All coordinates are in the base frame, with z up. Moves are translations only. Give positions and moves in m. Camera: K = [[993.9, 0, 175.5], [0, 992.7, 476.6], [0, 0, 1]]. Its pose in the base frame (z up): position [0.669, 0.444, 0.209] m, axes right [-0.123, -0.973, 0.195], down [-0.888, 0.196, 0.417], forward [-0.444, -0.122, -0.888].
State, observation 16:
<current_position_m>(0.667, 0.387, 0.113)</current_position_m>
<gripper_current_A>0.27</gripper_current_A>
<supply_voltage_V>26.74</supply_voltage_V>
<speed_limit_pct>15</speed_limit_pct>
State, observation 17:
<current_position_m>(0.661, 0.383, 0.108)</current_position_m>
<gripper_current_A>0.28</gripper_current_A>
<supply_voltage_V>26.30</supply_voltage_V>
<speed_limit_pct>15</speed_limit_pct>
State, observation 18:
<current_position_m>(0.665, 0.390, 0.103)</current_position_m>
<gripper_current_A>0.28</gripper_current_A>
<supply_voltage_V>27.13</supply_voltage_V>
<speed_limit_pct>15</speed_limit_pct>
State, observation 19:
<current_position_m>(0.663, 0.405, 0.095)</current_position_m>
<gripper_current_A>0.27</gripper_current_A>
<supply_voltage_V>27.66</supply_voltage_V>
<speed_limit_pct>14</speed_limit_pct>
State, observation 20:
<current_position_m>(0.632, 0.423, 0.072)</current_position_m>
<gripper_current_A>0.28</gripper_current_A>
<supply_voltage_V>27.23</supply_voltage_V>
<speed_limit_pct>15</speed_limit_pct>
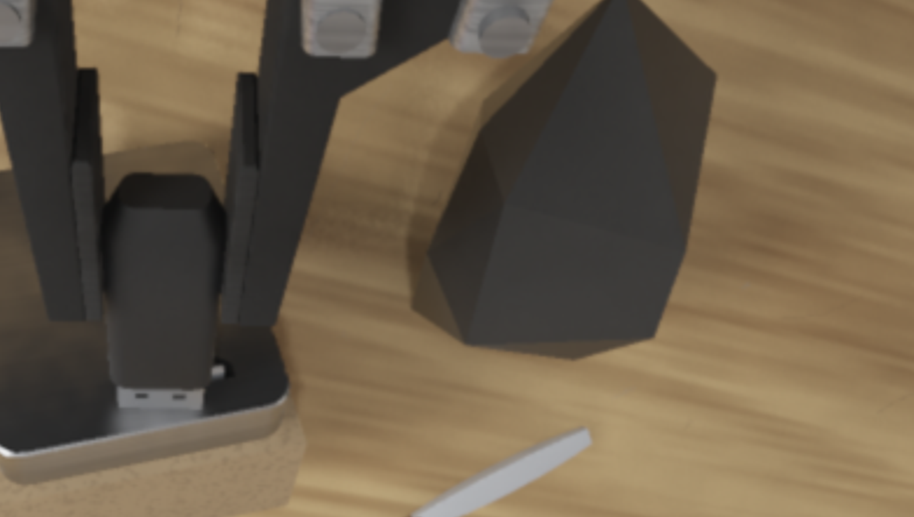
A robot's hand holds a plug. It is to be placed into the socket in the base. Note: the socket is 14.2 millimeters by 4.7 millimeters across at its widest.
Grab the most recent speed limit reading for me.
15%

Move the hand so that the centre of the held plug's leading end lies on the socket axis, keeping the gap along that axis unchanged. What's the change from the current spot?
(0.002, -0.007, -0.003)
